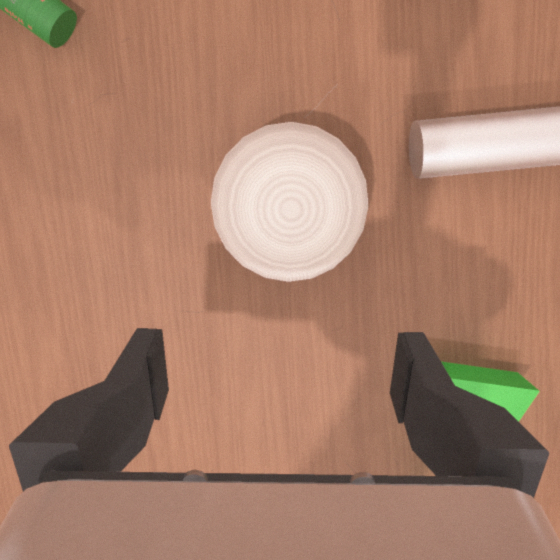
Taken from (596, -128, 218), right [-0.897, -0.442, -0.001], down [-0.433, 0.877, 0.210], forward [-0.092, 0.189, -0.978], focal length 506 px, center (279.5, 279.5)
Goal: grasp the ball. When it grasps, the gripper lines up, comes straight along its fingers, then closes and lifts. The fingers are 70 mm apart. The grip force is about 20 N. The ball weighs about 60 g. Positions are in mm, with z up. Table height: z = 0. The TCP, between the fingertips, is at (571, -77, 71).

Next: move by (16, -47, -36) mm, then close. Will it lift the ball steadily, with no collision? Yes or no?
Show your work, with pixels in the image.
Open fingertips: (200, 194) and (396, 196)
Their height above the table: 35 mm
Way in: clear.
The fingers overlap it by 23 mm from their tips.
Width at the pads: 55 mm
Once gripped, the pads press on it about 10° from head-on.
Weight: about 60 g
Center of mass: (289, 203)
The pads can hold that.
Answer: Yes
